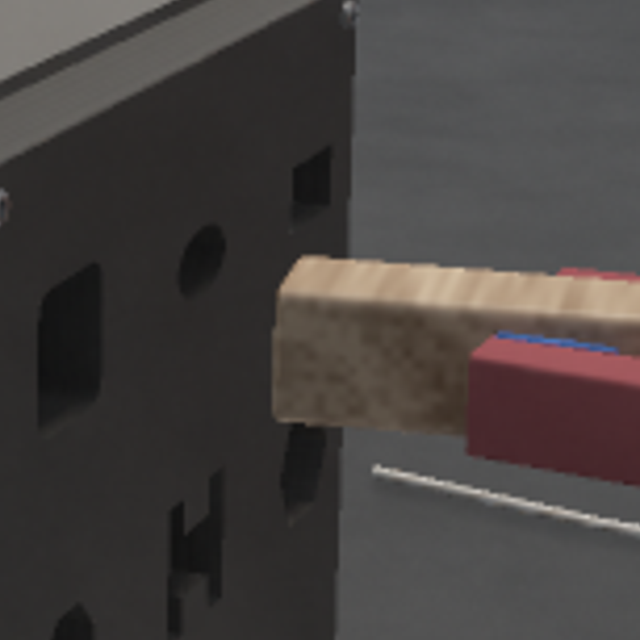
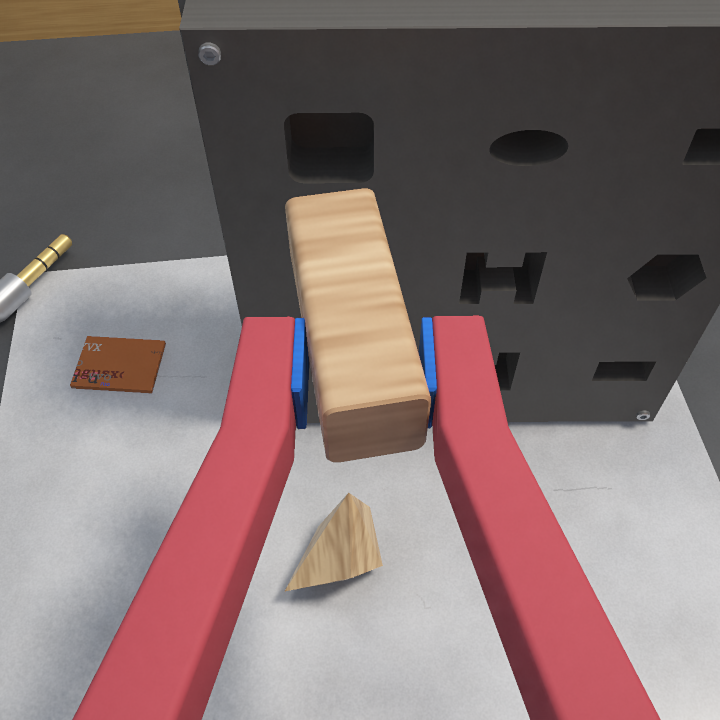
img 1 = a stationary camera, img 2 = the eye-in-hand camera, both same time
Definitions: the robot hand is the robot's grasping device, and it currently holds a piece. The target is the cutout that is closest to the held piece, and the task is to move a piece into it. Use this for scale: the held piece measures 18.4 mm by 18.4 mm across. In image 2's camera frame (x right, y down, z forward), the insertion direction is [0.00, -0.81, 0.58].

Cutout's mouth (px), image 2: [330, 149]
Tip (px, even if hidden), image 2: [330, 224]
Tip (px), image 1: [286, 337]
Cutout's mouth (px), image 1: [70, 349]
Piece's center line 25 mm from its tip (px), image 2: [351, 315]
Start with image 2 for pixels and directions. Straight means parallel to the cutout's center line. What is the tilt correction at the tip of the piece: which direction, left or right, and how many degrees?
Right, 10°
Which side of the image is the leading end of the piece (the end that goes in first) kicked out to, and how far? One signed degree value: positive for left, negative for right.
10°
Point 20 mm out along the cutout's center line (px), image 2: [328, 208]
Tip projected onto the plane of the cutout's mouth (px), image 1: [74, 307]
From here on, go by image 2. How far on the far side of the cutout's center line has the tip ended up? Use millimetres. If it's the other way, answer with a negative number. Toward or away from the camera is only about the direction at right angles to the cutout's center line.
-6
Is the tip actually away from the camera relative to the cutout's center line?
No
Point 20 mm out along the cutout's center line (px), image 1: [207, 369]
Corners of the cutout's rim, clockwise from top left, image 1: [38, 296], [102, 256], [101, 400], [37, 446]
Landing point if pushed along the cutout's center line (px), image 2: [333, 130]
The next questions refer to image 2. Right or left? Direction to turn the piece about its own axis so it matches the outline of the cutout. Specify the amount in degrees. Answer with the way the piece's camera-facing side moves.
0°
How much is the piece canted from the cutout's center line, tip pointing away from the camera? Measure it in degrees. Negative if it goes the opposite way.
1
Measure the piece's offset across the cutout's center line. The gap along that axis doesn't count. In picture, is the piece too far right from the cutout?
Yes
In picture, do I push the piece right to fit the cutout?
No
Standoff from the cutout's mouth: 31 mm
